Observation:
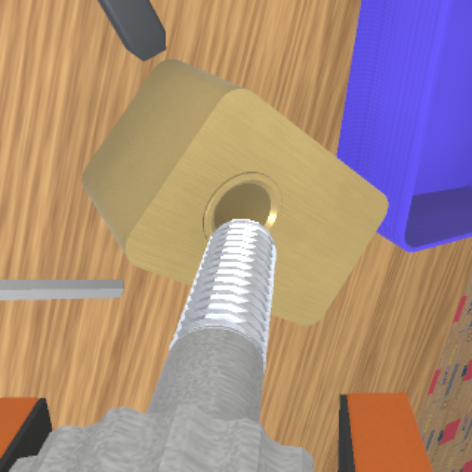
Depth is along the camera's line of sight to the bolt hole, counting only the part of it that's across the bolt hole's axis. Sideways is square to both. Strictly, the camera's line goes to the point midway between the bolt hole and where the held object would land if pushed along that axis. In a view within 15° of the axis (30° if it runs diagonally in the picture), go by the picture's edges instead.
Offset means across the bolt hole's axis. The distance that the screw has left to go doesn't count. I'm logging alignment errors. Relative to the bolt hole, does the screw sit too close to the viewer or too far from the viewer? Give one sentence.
It sits too close to the viewer.
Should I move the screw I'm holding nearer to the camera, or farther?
I should move it farther.
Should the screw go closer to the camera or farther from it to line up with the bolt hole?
Farther
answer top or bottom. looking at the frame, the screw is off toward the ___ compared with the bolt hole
bottom
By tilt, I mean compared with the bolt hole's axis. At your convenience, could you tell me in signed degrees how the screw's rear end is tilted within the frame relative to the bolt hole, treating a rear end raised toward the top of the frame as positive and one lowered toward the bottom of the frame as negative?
-25°
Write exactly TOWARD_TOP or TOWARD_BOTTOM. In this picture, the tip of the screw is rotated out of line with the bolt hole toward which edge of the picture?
TOWARD_TOP
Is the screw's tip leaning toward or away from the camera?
It's leaning away from the camera.
